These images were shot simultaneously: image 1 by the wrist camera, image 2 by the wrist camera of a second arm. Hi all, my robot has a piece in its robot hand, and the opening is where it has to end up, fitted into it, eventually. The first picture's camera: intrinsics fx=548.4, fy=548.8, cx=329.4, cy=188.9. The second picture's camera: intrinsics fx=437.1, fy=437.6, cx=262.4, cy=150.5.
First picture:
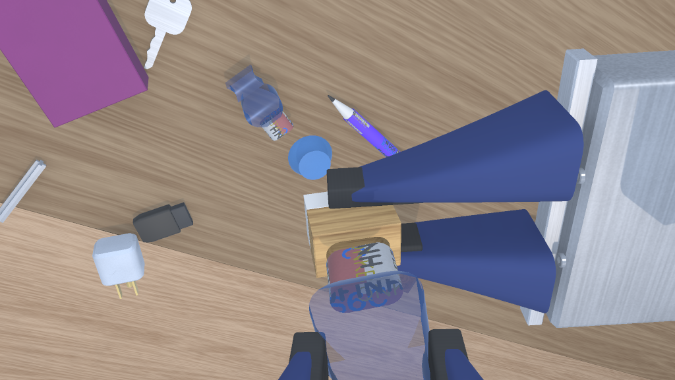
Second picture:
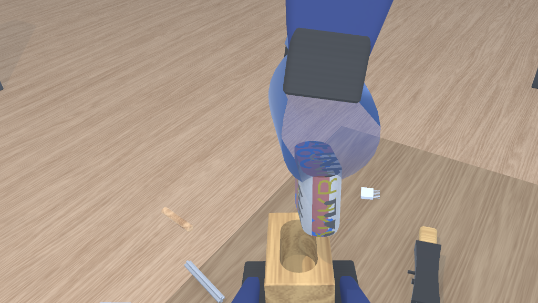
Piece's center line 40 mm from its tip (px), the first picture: (378, 364)

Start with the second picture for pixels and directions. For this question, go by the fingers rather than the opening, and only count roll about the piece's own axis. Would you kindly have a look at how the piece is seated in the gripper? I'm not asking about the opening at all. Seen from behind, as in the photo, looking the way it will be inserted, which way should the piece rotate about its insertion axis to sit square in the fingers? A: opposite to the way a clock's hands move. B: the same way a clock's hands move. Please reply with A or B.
B

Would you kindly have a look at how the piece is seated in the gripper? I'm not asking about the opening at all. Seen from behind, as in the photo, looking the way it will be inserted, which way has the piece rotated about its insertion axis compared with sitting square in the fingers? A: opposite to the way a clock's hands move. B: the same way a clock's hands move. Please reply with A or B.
A
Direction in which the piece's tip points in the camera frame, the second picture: [0.04, 0.90, 0.43]
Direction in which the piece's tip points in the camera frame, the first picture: [-0.07, -0.51, 0.85]

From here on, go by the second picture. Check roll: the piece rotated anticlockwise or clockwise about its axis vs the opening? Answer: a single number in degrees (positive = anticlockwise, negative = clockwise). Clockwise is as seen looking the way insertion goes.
7.9

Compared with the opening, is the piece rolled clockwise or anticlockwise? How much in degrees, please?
Anticlockwise, 7.9°
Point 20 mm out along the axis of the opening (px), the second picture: (296, 182)
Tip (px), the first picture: (359, 258)
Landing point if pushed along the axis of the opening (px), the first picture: (353, 240)
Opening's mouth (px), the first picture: (358, 251)

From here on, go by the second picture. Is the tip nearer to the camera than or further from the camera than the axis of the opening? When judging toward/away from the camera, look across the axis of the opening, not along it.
Further

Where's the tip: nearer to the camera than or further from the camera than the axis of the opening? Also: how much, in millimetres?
Further, 1.5 mm
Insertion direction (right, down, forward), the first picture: [-0.16, -0.52, 0.84]
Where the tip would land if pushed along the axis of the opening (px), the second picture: (316, 240)
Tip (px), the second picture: (315, 215)

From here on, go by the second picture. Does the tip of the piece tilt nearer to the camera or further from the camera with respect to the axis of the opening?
Nearer

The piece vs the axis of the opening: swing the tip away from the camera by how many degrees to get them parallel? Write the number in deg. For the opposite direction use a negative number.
5.2

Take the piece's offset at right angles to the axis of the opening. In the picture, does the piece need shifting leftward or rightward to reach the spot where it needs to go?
It needs shifting leftward.

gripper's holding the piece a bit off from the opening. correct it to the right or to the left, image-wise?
to the left
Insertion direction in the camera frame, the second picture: [0.06, 0.86, 0.51]
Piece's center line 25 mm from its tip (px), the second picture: (317, 125)

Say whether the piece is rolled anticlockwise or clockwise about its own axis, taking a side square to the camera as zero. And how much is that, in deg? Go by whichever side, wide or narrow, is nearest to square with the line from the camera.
Anticlockwise, 11.5°
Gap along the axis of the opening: 8.8 mm
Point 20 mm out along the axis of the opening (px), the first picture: (372, 295)
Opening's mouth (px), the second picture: (298, 244)

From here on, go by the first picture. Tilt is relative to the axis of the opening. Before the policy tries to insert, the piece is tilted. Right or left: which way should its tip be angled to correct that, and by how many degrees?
Left, 4.8 degrees

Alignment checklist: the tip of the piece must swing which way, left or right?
left
